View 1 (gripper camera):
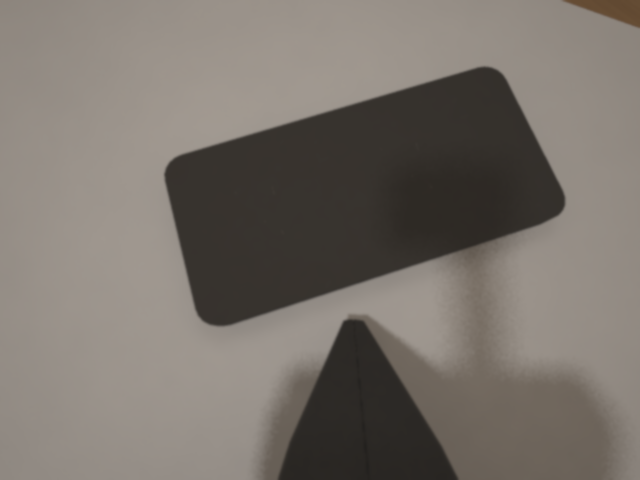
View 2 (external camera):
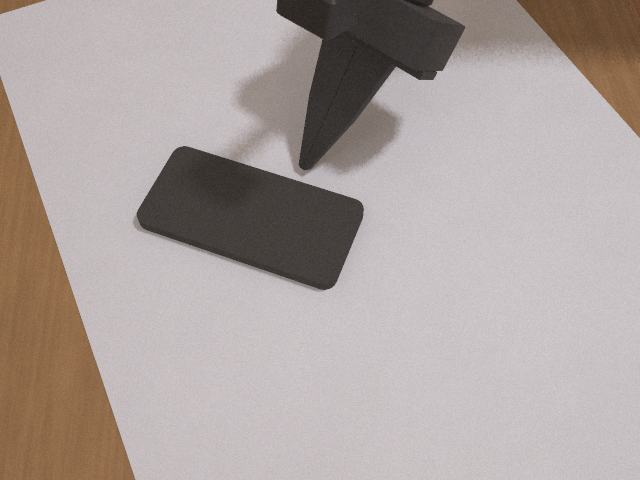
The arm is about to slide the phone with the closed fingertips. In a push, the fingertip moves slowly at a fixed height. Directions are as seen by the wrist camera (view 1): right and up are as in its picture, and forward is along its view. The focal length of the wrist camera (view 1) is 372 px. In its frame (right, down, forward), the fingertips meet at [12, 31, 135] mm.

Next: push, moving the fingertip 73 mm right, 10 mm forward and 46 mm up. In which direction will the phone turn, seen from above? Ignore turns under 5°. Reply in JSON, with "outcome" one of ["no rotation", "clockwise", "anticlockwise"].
{"outcome": "anticlockwise"}

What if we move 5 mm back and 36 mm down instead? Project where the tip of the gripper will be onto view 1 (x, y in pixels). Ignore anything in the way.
[354, 432]

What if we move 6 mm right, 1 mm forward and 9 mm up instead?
[369, 300]
